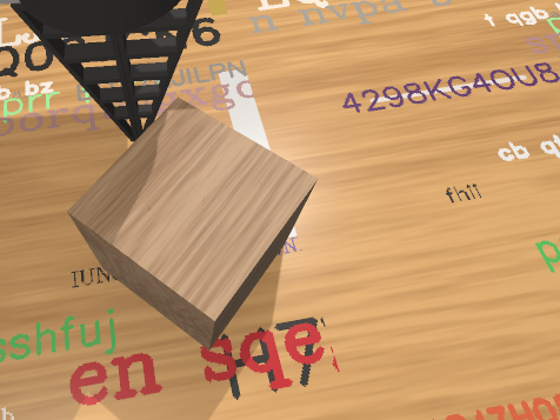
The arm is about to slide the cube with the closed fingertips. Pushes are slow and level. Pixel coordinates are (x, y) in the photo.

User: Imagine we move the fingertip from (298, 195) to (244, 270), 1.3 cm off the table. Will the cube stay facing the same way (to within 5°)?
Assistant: No
